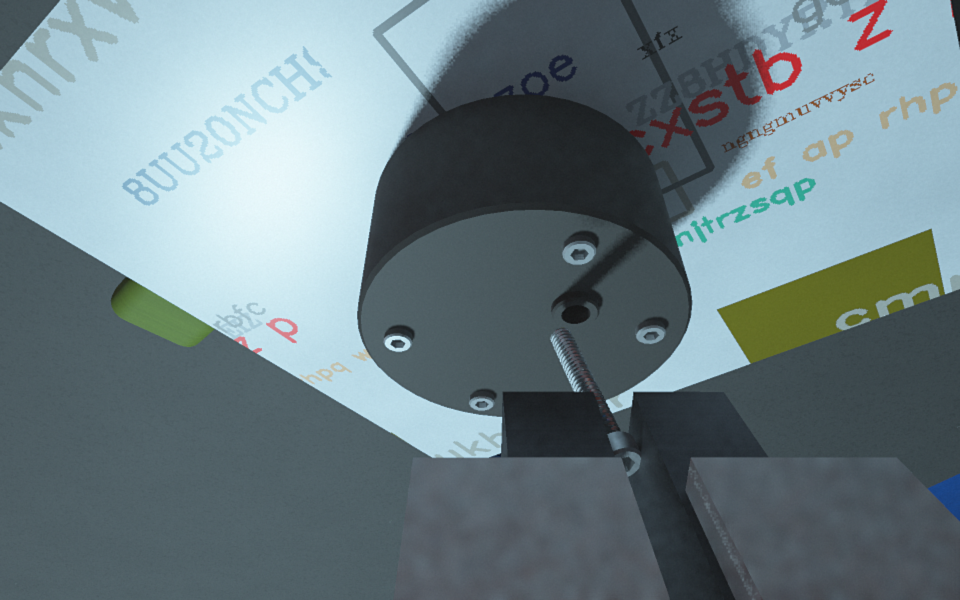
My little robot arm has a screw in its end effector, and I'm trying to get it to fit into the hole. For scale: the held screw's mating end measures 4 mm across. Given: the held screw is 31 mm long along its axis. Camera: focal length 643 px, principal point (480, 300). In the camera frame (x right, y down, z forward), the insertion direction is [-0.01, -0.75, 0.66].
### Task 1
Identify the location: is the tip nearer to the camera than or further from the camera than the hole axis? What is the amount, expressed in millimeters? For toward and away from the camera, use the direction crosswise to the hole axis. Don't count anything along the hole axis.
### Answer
0 mm

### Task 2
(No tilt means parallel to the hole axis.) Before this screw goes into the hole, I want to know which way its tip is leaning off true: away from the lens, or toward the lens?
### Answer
Away from the lens

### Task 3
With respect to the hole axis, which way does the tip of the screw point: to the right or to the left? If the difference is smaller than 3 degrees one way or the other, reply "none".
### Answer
Left

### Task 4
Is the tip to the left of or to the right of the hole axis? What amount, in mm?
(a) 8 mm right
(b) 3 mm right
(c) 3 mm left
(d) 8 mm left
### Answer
c

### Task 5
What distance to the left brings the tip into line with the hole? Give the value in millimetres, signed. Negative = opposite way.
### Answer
-3
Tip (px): (560, 335)
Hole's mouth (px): (575, 314)
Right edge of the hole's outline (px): (590, 313)
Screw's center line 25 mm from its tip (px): (608, 435)
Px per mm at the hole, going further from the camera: 3.5
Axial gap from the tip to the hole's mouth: 4 mm
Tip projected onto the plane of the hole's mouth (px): (558, 317)
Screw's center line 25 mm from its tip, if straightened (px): (575, 464)
